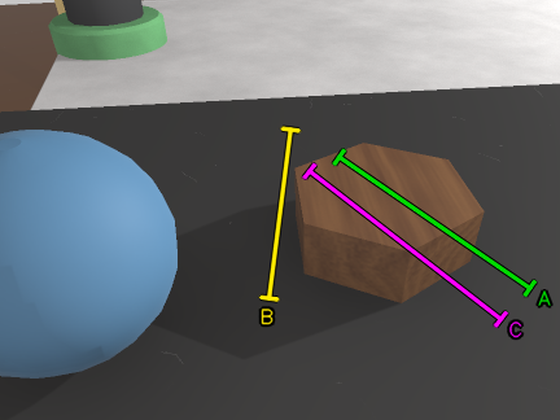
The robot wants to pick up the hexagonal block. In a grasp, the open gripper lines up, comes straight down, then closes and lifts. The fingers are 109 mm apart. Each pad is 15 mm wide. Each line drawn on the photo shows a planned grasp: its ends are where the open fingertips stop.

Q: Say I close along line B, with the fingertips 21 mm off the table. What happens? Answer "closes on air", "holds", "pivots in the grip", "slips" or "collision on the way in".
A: slips
